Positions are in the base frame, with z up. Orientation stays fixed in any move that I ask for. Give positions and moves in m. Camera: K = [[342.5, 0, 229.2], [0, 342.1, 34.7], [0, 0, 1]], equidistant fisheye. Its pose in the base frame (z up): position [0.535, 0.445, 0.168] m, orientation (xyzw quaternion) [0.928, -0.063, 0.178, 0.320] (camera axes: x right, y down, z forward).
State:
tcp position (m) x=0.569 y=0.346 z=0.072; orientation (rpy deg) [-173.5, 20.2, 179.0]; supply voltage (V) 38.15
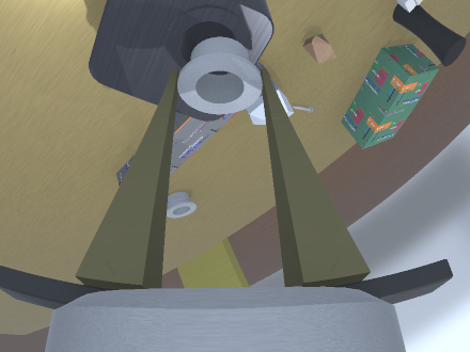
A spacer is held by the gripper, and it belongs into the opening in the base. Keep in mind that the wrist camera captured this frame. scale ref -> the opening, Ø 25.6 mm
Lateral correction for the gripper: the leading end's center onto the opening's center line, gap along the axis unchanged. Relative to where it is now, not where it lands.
x=-0.004 y=0.003 z=-0.002
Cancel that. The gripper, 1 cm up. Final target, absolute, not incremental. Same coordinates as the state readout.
x=0.569 y=0.346 z=0.082
